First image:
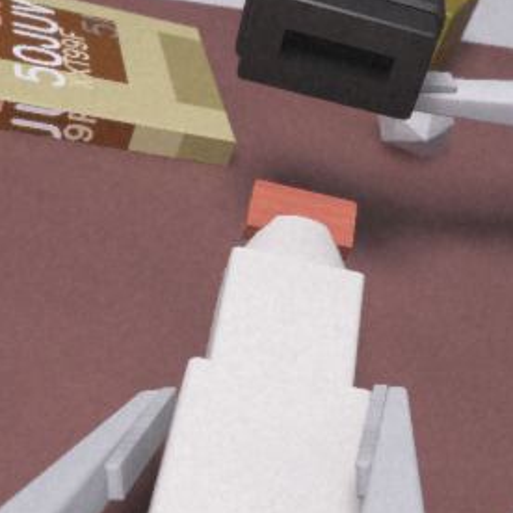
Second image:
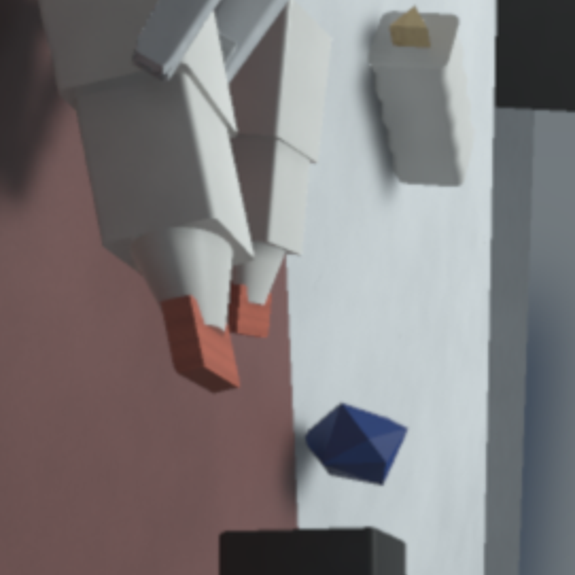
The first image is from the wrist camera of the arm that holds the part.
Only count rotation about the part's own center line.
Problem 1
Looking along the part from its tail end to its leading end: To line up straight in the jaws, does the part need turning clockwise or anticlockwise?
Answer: anticlockwise
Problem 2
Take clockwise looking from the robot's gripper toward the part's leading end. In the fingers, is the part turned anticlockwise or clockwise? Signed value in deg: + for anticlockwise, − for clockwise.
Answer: -20
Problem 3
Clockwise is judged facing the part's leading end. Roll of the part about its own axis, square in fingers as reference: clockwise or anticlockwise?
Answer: anticlockwise
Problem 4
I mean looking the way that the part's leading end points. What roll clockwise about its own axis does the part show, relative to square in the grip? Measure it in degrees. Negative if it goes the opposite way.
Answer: 20
